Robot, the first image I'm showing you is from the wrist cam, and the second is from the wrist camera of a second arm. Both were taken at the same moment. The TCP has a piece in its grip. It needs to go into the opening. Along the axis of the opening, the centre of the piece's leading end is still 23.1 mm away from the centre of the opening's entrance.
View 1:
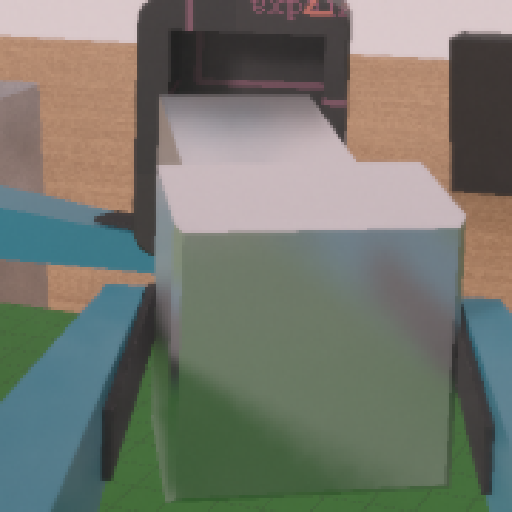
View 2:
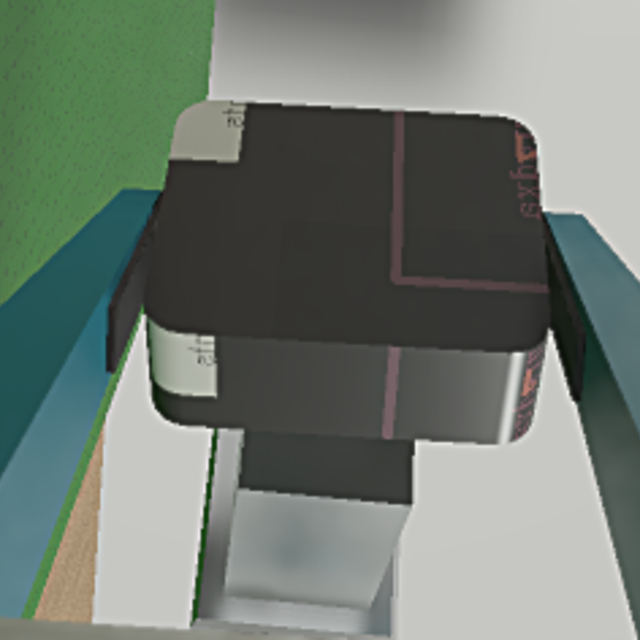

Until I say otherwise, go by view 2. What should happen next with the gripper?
Tilt the piece's tail end 5 degrees right and 13 degrees to the near side, pivoting on its leading end. Move the piece 5 mm right. Then guide it straight in.
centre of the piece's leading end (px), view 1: (232, 167)
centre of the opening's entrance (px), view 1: (245, 110)
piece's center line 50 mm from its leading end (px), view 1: (283, 284)
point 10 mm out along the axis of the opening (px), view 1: (240, 120)
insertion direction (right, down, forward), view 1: [0.05, -0.09, 0.99]
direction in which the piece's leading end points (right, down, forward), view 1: [-0.17, -0.18, 0.97]
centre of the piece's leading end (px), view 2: (331, 411)
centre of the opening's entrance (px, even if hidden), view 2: (374, 307)
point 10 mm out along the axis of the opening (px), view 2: (371, 355)
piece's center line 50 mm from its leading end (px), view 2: (302, 525)
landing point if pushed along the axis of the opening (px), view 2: (335, 305)
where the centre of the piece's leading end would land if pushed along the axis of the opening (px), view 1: (244, 138)
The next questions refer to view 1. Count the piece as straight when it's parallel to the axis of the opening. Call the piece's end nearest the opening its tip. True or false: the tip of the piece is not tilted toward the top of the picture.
False
